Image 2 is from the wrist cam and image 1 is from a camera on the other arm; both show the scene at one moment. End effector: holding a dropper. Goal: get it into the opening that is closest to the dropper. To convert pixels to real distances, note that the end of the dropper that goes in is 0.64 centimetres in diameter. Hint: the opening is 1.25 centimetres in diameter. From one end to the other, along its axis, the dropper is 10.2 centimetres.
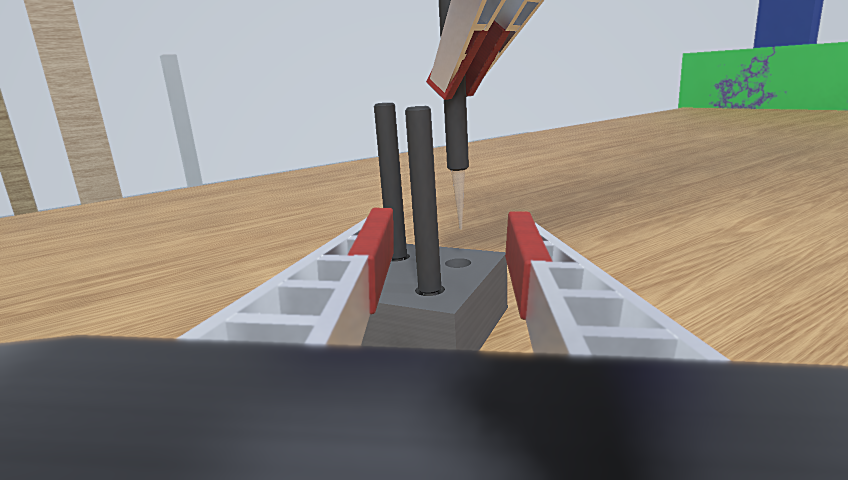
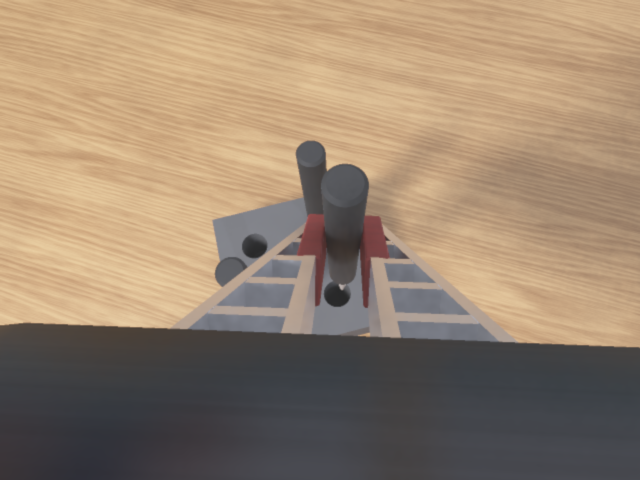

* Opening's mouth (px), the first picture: (458, 263)
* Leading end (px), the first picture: (460, 229)
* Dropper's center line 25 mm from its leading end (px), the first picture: (458, 176)
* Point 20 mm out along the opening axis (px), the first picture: (456, 222)
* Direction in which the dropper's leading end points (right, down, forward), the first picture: [0.07, 0.95, 0.31]
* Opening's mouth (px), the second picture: (337, 293)
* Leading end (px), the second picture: (342, 288)
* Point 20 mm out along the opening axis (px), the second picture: (337, 284)
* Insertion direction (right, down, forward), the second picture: [0.04, 0.31, 0.95]
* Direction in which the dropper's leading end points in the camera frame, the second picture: [0.04, 0.31, 0.95]
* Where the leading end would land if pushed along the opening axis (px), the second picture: (341, 295)
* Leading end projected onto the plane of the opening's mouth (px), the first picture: (462, 261)
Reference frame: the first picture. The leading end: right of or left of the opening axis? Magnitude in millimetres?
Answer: 2.0 mm right
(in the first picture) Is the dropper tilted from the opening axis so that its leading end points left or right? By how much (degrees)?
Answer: 0 degrees
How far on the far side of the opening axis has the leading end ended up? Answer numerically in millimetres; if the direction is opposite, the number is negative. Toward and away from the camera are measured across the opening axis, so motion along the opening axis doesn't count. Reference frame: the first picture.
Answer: +1.2
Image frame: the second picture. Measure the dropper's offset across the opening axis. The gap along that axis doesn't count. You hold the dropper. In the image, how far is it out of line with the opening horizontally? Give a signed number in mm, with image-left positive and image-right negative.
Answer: -2.1 mm
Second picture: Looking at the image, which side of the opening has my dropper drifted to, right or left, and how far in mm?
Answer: Right, 2.1 mm
